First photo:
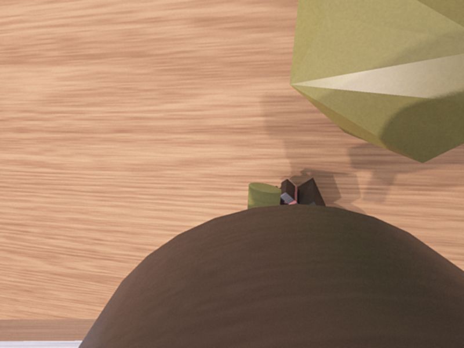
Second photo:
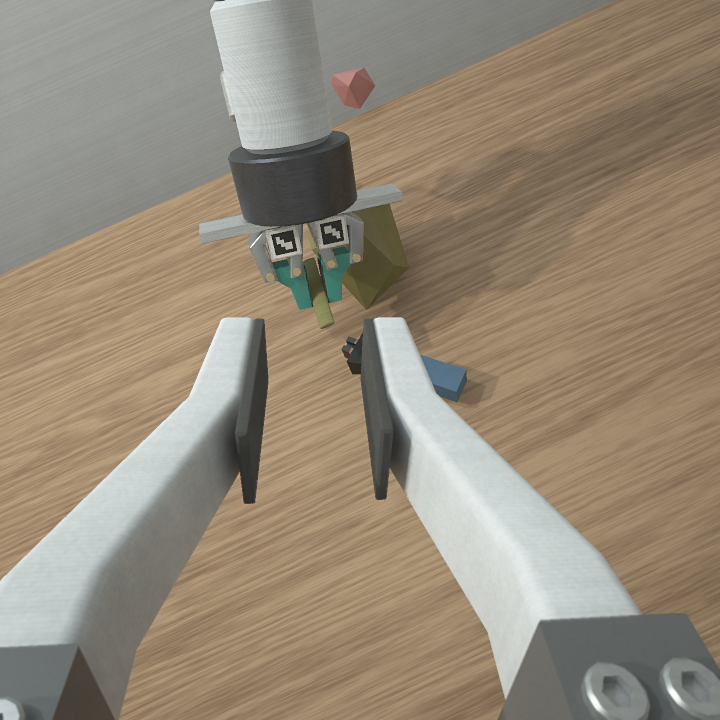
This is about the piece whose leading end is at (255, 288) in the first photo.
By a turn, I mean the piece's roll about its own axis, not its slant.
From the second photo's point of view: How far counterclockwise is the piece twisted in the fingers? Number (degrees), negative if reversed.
+17

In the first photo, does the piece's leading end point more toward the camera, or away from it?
away
